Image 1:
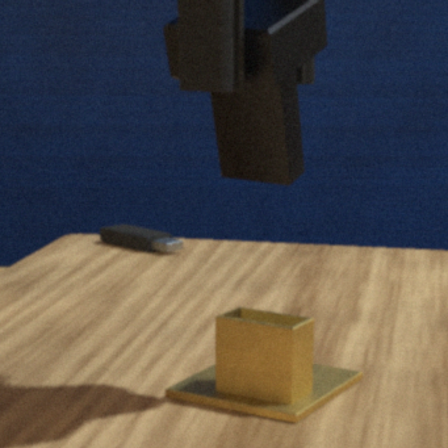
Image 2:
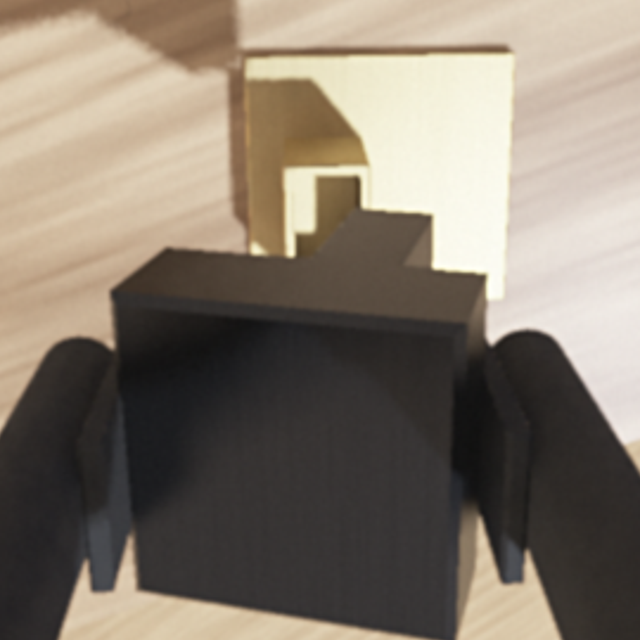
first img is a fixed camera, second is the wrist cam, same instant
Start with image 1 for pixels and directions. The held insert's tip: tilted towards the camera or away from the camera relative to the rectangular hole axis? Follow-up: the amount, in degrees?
Away, 16 deg
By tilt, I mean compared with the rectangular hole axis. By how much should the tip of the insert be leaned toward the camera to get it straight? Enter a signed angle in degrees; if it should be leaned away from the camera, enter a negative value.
16°
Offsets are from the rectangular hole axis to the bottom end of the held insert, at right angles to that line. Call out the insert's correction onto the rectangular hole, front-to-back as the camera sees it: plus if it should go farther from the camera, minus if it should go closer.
-9.5 mm
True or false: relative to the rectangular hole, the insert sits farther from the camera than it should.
True
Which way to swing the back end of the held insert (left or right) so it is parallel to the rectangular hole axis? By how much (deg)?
Right, 7 deg
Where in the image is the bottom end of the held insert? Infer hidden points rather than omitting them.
[262, 174]
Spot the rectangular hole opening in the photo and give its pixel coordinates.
[264, 317]
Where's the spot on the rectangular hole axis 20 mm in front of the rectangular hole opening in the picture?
[265, 255]
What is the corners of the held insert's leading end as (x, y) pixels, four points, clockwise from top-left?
[220, 177], [237, 162], [305, 171], [289, 185]
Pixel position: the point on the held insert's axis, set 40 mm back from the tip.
[248, 43]
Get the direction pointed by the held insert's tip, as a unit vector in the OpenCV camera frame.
[0.09, 0.77, 0.63]
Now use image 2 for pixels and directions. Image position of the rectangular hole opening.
[327, 244]
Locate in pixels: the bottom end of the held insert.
[393, 296]
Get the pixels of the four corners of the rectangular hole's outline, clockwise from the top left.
[292, 174], [362, 173], [361, 312], [294, 313]
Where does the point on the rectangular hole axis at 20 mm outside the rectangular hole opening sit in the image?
[331, 280]
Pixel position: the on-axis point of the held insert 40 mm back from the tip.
[310, 429]
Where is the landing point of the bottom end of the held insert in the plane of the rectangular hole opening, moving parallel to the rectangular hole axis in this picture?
[372, 213]
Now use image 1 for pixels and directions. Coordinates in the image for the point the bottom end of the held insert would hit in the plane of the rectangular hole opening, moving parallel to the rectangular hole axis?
[261, 309]
